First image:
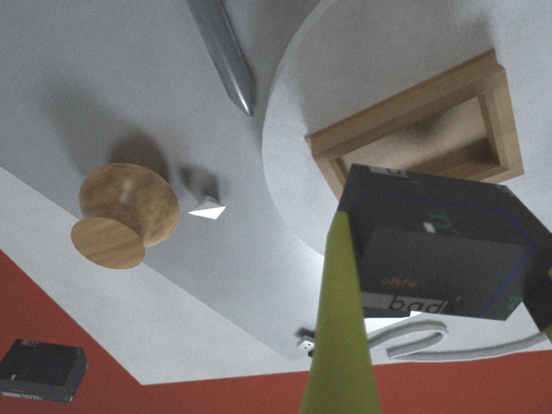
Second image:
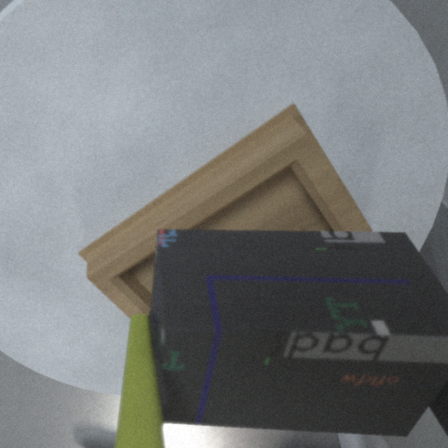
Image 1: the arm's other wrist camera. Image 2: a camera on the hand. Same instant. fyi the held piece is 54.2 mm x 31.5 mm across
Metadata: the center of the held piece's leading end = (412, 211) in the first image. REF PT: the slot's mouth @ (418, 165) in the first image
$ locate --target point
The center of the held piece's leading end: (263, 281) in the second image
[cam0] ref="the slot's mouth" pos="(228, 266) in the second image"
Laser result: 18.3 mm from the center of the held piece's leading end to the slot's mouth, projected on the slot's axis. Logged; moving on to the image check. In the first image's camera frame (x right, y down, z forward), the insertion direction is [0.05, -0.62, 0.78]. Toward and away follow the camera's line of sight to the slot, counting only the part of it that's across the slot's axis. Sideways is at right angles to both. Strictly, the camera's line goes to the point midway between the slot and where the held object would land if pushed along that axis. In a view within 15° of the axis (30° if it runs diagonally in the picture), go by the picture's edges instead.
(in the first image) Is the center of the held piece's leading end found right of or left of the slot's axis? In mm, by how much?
8 mm left
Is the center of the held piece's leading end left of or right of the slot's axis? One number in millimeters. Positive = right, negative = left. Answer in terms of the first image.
-8
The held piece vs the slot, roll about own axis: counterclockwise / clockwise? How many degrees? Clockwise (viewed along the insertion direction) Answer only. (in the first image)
39.1° clockwise
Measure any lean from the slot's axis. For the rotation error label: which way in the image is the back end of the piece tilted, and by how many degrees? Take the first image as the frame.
Right, 4.2°
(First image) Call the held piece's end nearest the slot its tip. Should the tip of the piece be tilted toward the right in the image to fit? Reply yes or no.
yes
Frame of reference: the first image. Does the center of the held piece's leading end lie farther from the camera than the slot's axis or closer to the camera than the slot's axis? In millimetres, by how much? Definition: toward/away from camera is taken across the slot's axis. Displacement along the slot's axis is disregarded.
5 mm farther
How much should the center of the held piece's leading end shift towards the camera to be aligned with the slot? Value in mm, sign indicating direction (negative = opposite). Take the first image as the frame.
+5
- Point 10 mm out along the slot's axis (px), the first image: (425, 179)
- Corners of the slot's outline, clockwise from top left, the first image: (334, 161), (486, 95), (503, 168), (365, 218)
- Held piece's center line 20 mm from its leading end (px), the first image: (432, 249)
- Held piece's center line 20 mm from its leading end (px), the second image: (281, 341)
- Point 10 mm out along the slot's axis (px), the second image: (236, 288)
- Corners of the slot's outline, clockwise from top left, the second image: (118, 280), (293, 169), (347, 251), (179, 340)
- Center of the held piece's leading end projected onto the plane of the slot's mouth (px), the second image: (246, 240)
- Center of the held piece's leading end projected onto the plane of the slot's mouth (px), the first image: (401, 182)
